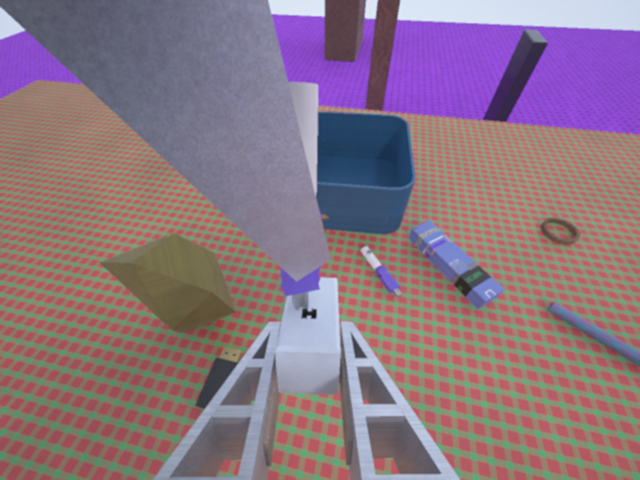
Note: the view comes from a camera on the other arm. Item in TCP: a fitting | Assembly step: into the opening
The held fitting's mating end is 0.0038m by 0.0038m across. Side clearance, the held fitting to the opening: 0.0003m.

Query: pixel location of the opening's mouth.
(309, 313)
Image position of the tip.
(300, 305)
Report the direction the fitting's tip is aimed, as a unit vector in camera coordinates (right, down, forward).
[-0.02, 0.92, 0.40]
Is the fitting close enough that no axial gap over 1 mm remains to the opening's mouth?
Yes
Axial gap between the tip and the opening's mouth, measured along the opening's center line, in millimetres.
0.2 mm
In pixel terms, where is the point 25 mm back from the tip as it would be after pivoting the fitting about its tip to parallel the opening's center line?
(298, 226)
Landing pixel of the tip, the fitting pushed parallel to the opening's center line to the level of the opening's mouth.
(300, 306)
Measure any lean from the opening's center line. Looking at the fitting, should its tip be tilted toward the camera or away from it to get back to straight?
away
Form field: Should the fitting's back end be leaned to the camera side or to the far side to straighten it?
The back end should be leaned 2° to the camera side.
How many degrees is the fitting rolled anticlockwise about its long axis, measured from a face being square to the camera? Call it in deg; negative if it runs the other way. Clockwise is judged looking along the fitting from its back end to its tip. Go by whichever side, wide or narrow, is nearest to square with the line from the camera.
17
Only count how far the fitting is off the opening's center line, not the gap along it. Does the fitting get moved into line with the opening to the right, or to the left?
right
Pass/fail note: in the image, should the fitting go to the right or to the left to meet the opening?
To the right
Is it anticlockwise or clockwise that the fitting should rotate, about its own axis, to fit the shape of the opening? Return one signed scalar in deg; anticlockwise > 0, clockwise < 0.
-22
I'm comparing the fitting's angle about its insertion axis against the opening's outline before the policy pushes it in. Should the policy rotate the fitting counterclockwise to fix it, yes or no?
No.
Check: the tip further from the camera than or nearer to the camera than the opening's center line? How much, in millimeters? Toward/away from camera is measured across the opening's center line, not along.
Further, 3.2 mm
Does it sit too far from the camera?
Yes.
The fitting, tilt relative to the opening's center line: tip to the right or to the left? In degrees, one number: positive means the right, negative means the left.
-1
